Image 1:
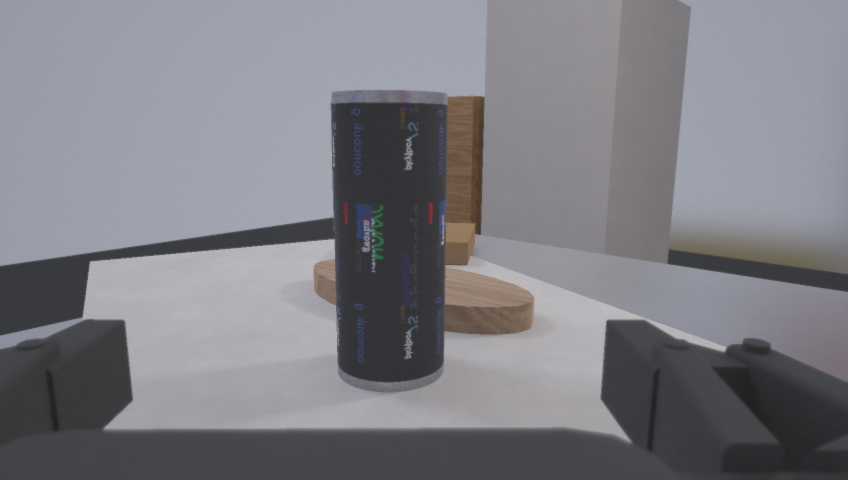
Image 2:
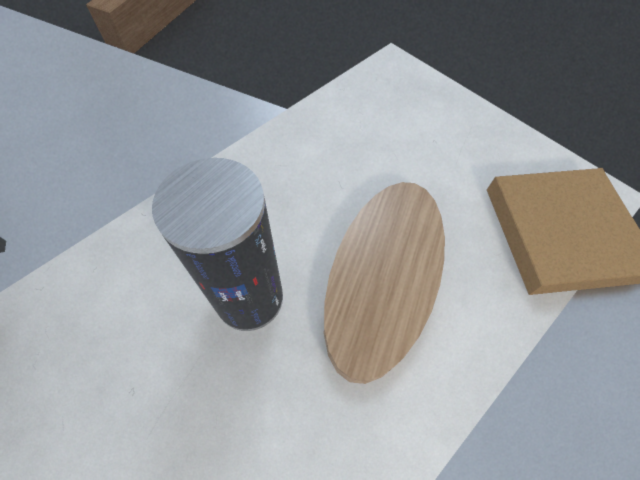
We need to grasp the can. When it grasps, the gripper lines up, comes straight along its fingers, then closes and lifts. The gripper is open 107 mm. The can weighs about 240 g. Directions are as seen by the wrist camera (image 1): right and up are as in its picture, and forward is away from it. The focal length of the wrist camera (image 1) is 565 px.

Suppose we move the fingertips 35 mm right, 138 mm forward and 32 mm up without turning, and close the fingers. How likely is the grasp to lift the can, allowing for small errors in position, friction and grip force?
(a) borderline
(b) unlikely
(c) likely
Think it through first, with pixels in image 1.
Open fingertips: (357, 230) and (584, 231)
Their height above the table: 71 mm
Way in: a finger hits the can at (354, 257).
Answer: b

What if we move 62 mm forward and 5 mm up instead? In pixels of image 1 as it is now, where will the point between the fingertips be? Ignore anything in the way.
(386, 307)

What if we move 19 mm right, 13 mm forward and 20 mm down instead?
(450, 428)

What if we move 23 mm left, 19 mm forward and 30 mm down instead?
(288, 461)

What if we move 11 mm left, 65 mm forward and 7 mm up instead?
(355, 300)

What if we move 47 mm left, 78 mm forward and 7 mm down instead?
(259, 333)

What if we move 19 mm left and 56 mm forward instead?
(327, 324)

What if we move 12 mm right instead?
(419, 360)
